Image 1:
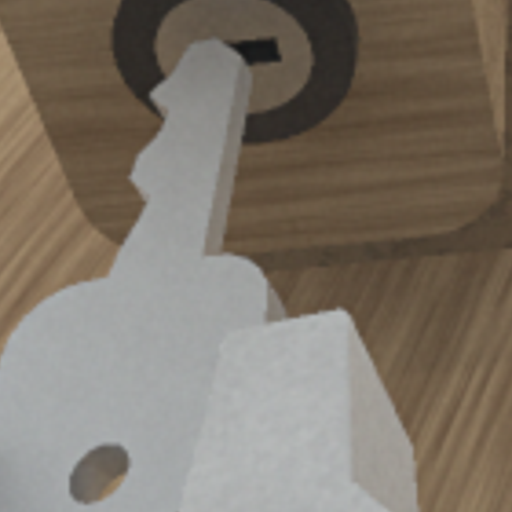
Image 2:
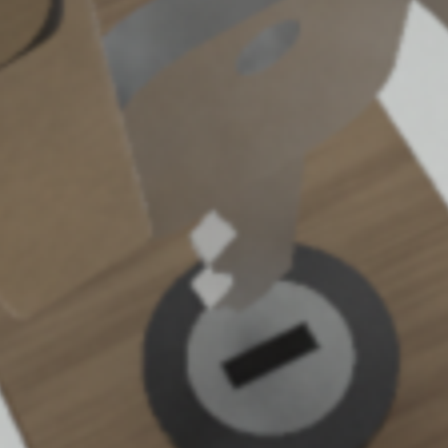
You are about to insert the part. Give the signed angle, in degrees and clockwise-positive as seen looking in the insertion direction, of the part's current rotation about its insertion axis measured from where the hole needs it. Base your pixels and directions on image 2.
-8°
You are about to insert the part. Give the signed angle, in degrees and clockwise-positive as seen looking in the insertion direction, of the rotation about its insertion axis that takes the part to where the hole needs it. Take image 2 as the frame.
+8°
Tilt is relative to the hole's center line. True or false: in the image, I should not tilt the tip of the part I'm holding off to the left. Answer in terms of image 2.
True
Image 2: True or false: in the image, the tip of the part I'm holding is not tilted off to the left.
False
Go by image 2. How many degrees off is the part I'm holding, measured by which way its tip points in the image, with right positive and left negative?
-2°
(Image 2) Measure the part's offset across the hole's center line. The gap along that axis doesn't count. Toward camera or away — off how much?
4 mm away from the camera.
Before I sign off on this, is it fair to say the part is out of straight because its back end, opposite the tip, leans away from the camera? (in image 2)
No
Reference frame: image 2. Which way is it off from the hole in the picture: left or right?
Left
